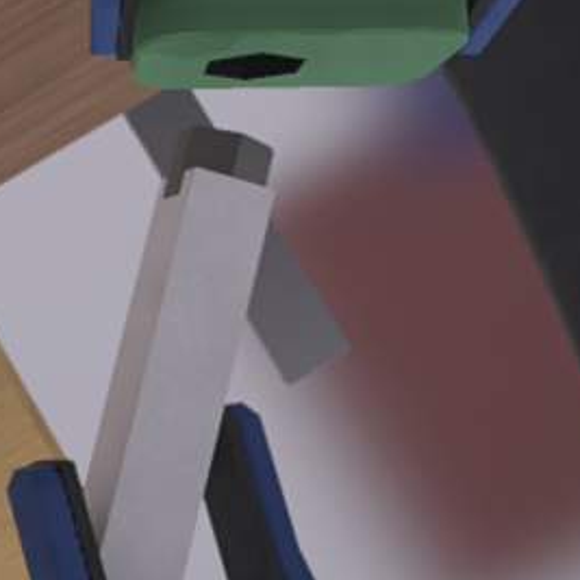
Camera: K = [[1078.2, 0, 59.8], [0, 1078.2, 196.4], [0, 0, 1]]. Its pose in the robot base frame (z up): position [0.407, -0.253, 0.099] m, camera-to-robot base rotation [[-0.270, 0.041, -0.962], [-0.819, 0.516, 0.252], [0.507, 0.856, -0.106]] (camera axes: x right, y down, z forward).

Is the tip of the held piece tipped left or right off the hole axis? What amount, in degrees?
Right, 15°

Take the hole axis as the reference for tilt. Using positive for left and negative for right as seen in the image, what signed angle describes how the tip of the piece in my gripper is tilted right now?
-15°

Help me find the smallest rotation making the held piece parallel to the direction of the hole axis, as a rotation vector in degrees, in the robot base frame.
[14, -5, 0]

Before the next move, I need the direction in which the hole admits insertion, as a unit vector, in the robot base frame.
[-0.17, -0.47, -0.87]

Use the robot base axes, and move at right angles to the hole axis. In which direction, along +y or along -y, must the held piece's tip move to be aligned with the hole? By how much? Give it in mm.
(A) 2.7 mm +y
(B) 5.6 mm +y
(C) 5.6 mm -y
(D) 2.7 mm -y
D

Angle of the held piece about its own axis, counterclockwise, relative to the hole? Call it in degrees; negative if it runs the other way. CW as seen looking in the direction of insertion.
-12

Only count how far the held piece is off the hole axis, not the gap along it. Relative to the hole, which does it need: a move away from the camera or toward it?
away

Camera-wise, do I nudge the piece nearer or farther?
farther

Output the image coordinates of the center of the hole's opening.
(253, 67)

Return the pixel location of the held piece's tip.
(226, 139)

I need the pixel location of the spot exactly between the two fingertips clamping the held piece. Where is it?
(130, 435)

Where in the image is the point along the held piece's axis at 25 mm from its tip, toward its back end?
(178, 333)

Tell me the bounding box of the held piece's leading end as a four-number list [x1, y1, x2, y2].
[183, 125, 270, 152]

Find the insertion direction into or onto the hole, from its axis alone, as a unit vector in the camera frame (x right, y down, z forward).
[-0.01, -0.99, 0.14]

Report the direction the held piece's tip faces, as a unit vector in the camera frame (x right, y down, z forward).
[0.25, -0.96, 0.13]

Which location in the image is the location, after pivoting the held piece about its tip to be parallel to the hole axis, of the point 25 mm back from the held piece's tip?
(232, 340)

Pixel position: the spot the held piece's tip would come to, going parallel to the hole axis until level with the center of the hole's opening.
(223, 62)
